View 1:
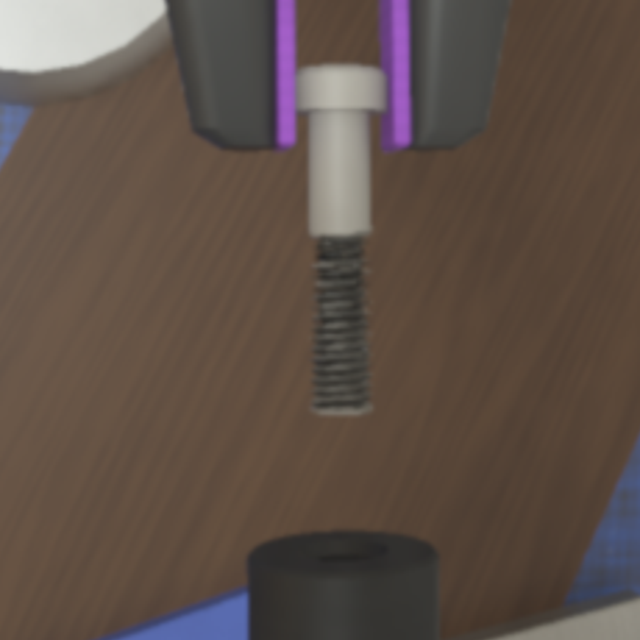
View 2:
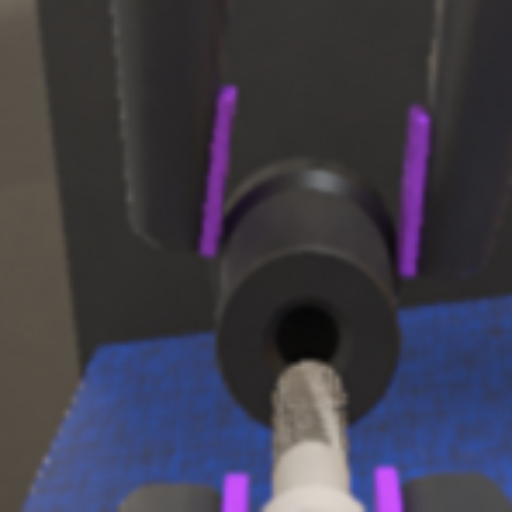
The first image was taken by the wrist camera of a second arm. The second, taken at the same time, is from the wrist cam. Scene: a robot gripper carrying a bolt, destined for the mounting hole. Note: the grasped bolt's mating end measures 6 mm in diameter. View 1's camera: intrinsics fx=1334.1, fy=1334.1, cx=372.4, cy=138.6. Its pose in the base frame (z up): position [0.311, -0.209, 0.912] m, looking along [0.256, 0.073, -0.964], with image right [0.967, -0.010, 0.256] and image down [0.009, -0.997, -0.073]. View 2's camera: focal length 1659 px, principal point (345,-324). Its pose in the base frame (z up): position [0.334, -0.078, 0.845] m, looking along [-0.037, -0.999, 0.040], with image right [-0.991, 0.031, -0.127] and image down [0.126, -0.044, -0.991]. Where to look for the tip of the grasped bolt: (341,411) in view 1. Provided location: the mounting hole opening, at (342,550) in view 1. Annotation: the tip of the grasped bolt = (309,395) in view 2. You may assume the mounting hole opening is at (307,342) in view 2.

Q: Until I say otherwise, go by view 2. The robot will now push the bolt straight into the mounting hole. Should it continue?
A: Yes. It's lined up and straight, so guide it straight in.
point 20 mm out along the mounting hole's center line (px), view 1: (340,332)
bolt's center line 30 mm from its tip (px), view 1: (338,92)
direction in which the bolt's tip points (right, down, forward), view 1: [0.01, 1.00, -0.08]
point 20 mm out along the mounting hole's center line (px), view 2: (309,430)
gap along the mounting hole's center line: 0.0127 m
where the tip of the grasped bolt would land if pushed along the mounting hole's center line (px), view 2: (307,342)
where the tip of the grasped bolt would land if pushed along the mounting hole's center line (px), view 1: (342,550)

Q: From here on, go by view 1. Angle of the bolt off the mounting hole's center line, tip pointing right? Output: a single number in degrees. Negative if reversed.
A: 0
